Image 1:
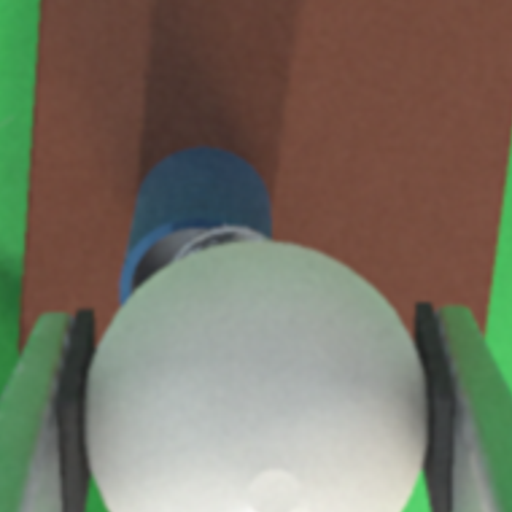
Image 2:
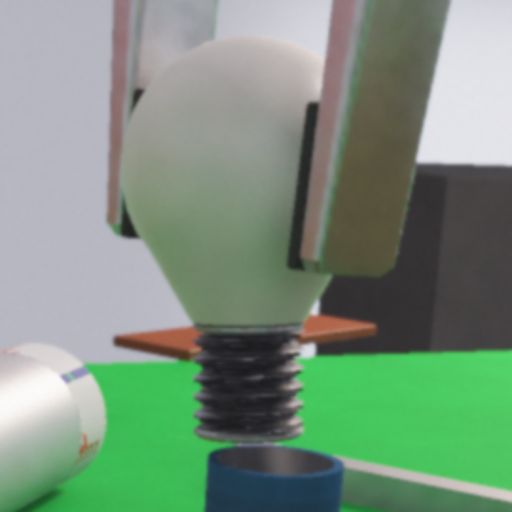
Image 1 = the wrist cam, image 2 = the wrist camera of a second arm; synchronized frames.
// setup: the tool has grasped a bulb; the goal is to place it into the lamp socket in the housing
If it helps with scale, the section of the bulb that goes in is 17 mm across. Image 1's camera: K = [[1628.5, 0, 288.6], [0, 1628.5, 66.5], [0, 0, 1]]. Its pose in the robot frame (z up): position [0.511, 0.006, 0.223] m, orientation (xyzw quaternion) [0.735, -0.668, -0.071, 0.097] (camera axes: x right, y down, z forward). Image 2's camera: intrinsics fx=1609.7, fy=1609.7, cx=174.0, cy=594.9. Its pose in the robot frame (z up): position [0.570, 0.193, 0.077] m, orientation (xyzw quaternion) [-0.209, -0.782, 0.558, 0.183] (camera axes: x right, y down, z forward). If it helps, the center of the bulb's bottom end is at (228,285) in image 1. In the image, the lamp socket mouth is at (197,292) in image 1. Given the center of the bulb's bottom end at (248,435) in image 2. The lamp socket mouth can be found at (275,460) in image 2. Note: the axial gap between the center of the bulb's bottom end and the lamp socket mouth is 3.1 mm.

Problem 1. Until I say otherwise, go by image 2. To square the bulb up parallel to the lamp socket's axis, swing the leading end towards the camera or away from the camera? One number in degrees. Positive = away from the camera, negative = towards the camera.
3
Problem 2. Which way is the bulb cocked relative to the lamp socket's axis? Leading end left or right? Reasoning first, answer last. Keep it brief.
Leading end at (248,435)
50 mm back along its center line: (248,84)
If it were straight, that would be at (272,84)
The difference has a component of 24.3 px left
At about 7.12 px/mm, that's 24.3 / 7.12 = 3.4 mm
Its tail end leans asin(3.4 / 50) = 4° that way, so its leading end points right
Final answer: Right
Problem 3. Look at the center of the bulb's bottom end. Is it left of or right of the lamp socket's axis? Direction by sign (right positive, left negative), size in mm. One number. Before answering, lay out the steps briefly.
Leading end at (248,435), lamp socket at (275,460)
Gap along the axis ≈ 3.1 mm
Pushed straight in, it lands at (246,455)
Its miss has a component of 29.1 px left
Scale that way ≈ 6.7 px/mm
Offset = 29.1 / 6.7 = 4.3 mm
Final answer: -4.3
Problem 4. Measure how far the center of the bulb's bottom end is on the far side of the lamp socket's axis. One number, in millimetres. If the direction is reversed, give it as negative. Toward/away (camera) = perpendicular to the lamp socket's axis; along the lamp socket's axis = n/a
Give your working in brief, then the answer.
Image 2: leading end at (248,435), lamp socket at (275,460)
Image 1: leading end at (228,285), lamp socket at (197,292)
Let g be the gap along the axis, d the offset away from image 2's camera, and s the offset to the right in image 2
s ≈ -4.3 mm
In image 2 it looks 3.4 mm out along the axis: 0.97 g + 0.23 d = 3.4
In image 1 it looks 4.0 mm across the axis (right is positive): 0.8 d - 0.6 s = 4.0
Solving: g = 3.1 mm, d = 1.8 mm
Final answer: 1.8
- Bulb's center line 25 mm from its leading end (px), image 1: (245,362)
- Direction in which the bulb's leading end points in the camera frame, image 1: [-0.11, -0.22, 0.97]
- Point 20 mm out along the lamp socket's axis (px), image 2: (285,325)
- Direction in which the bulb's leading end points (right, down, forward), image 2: [0.01, 0.97, 0.25]
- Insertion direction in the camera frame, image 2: [-0.05, 0.95, 0.31]
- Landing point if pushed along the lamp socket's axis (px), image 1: (228,276)
